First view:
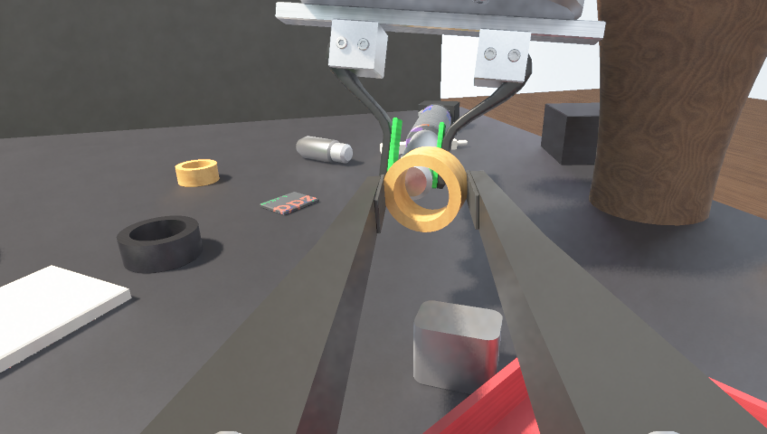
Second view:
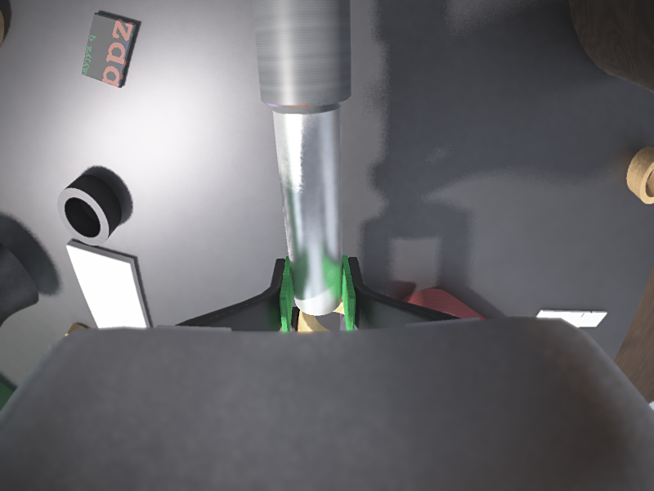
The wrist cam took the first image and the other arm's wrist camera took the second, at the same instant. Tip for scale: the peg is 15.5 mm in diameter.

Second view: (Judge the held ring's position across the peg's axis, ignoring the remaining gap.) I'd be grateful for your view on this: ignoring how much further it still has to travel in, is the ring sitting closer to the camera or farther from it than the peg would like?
closer

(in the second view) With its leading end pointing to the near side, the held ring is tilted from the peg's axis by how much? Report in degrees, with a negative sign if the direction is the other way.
1.5

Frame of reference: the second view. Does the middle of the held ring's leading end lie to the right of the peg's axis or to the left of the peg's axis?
Right
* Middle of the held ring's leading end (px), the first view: [430, 184]
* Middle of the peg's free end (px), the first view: [411, 181]
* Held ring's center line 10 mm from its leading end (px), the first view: [422, 192]
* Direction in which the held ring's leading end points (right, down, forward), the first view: [0.36, -0.35, 0.86]
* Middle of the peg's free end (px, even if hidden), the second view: [318, 301]
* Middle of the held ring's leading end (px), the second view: [340, 310]
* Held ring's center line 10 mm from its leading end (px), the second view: [335, 328]
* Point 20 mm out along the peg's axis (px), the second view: [321, 337]
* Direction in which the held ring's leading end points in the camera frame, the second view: [0.17, -0.77, -0.61]
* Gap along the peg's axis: 3.8 mm
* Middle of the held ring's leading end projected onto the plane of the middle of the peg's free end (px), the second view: [340, 303]
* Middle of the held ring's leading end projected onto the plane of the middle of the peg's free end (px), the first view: [431, 181]
